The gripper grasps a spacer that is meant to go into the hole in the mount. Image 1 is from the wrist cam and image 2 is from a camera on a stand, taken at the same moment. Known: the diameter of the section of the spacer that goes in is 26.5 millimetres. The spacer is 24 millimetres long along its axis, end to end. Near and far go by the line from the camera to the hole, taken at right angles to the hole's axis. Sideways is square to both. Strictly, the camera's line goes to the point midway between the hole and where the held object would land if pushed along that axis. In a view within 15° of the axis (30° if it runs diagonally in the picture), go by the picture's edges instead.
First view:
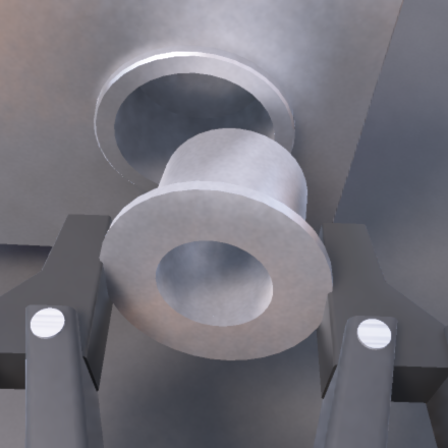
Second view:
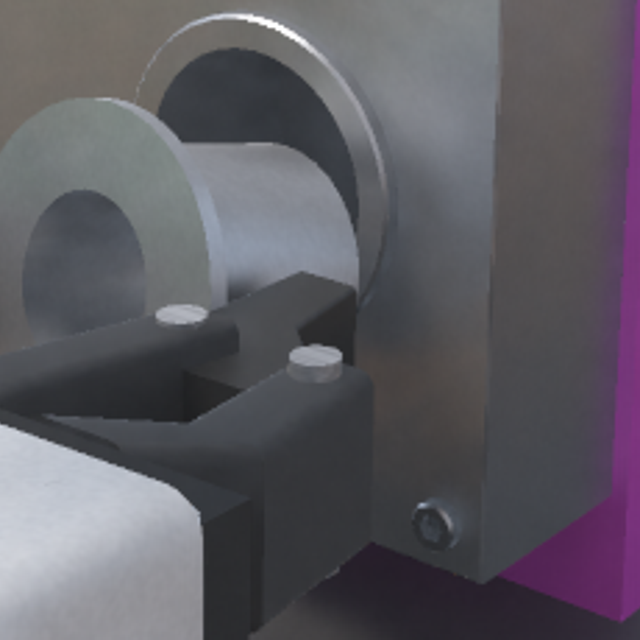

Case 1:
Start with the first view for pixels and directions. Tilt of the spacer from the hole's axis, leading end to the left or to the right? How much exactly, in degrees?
right, 7°
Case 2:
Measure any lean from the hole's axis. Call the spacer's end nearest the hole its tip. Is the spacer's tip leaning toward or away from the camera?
It's leaning away from the camera.
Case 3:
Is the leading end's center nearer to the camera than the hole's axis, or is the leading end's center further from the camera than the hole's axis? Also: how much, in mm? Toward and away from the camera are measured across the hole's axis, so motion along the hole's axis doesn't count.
further, 6.3 mm
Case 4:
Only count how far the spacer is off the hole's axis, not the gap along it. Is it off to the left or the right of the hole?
right
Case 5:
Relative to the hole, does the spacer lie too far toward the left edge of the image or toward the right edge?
It lies too far toward the right edge.
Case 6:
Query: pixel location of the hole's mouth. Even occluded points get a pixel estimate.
(194, 139)
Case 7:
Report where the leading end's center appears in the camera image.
(234, 193)
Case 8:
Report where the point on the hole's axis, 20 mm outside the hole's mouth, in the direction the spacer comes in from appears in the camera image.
(187, 227)
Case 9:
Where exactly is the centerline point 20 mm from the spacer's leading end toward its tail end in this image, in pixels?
(218, 266)
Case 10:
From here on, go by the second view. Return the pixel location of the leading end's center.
(266, 271)
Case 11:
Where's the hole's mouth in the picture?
(252, 179)
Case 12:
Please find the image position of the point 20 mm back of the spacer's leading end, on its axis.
(118, 282)
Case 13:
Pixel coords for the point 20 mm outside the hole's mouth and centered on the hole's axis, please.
(122, 233)
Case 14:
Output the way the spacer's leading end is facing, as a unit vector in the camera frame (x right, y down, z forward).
[0.63, 0.05, 0.78]
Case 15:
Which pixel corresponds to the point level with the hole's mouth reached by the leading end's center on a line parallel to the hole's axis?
(307, 252)
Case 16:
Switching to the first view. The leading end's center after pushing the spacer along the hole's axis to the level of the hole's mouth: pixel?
(235, 166)
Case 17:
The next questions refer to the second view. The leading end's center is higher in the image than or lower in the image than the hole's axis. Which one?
lower
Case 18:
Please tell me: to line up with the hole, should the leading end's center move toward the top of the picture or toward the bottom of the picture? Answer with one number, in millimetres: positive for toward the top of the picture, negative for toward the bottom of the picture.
9.4
